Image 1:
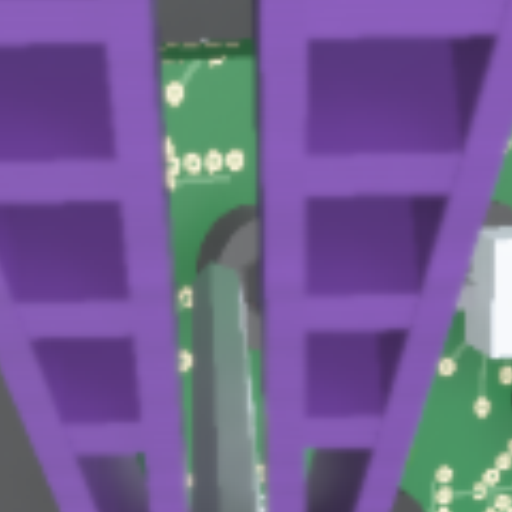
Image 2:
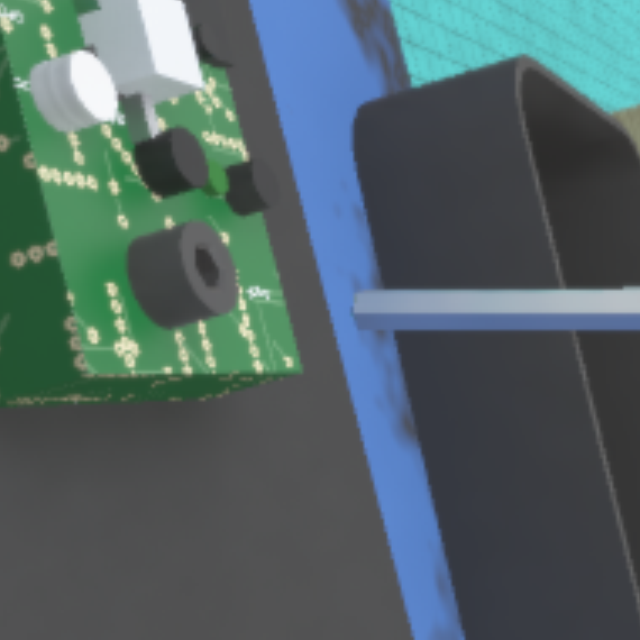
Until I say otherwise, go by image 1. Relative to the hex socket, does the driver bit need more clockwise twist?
Yes.
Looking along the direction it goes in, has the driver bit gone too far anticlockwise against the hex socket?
Yes
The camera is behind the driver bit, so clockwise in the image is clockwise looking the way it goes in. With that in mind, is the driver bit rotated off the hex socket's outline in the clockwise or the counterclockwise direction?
It's rotated off in the counterclockwise direction.
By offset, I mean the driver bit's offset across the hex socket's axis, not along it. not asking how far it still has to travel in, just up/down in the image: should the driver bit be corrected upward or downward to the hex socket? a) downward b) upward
a
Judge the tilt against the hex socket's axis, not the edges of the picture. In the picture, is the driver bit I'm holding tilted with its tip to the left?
No
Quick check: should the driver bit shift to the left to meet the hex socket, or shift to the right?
It should shift to the right.
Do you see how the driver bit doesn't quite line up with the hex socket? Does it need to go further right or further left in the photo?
It needs to go further right.
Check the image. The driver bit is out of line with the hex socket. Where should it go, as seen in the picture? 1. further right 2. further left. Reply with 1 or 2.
1
